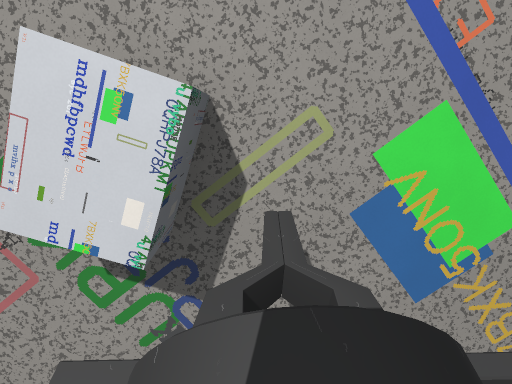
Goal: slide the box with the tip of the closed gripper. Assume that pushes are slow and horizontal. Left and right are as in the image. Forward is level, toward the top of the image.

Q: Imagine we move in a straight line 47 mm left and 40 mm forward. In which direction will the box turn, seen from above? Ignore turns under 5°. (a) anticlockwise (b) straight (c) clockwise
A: a

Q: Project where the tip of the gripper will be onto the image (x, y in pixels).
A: [142, 120]
